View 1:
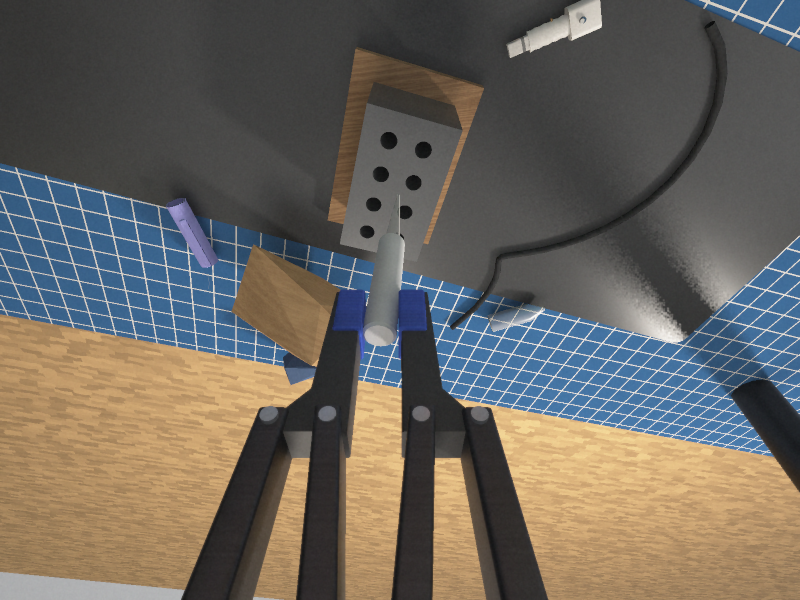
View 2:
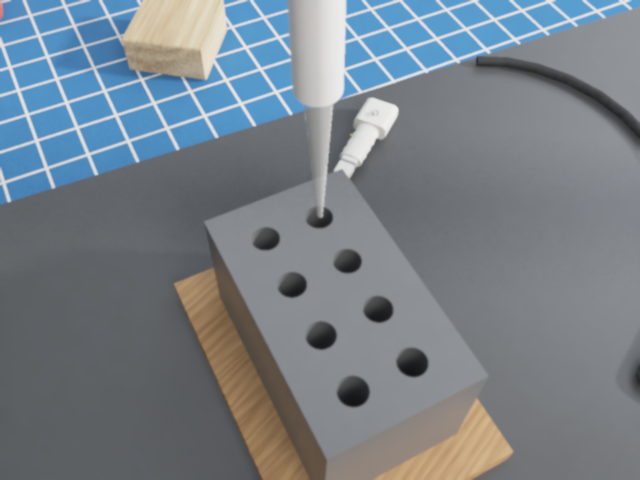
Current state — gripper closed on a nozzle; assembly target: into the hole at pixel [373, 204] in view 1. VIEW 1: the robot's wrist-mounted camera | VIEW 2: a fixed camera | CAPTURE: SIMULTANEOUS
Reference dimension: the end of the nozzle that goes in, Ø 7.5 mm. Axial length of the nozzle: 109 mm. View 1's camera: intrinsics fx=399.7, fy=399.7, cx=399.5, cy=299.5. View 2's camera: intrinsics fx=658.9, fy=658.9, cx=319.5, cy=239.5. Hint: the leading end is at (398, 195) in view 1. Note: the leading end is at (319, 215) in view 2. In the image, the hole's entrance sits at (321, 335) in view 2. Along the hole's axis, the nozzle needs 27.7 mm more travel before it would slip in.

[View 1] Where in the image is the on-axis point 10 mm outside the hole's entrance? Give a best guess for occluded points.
(372, 212)

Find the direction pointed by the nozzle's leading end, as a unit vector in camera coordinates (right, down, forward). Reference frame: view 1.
[0.06, -0.64, 0.77]

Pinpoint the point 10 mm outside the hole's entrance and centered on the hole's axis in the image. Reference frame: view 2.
(321, 319)

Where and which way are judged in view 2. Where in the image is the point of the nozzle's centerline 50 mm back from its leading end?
(317, 90)

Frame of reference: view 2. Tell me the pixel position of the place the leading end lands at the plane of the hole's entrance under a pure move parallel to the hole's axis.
(318, 266)

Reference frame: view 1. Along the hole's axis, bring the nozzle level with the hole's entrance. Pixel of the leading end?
(399, 175)

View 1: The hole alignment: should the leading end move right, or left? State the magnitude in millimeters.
left, 13.9 mm

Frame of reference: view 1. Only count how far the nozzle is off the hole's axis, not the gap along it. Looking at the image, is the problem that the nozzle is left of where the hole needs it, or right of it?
It's right of it.

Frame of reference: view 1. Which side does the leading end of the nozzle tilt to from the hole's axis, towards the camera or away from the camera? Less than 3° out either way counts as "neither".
neither

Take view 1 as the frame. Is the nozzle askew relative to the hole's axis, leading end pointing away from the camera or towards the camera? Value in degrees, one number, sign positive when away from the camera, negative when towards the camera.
0

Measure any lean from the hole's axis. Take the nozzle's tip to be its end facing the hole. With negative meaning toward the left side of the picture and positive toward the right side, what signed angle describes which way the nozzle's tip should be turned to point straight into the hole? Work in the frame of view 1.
-2°

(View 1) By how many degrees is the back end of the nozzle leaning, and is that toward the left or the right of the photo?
2°, toward the left.

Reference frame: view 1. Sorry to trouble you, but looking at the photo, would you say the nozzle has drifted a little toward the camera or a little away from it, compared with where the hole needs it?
toward

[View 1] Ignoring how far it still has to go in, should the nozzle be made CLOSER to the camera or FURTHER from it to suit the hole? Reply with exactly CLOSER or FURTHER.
FURTHER

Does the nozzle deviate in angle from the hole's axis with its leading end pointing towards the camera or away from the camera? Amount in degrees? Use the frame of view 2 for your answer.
away, 1°

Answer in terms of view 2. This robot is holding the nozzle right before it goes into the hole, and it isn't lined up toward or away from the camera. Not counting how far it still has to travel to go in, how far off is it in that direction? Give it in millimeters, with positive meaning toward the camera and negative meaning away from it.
-25.6 mm

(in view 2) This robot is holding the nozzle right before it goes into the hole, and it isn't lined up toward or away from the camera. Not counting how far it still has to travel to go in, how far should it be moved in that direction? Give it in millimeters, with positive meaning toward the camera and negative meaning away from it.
+25.6 mm
